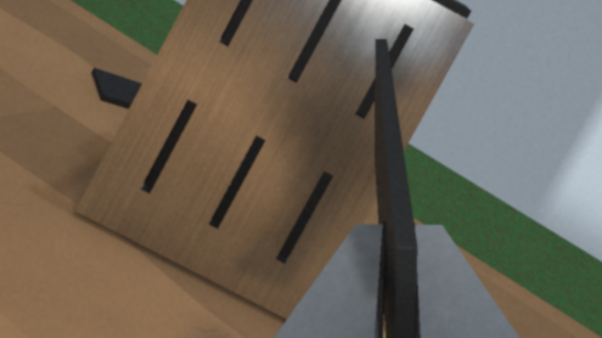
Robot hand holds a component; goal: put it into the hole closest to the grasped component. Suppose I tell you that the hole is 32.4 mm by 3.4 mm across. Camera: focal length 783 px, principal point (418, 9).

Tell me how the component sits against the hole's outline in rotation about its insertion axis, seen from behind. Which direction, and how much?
Counterclockwise, 28 degrees

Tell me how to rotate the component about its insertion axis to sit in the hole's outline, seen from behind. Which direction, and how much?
Clockwise, 28 degrees

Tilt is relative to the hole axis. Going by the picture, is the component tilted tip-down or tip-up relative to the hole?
tip-up

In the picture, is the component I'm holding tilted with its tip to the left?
Yes

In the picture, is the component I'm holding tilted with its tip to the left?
Yes
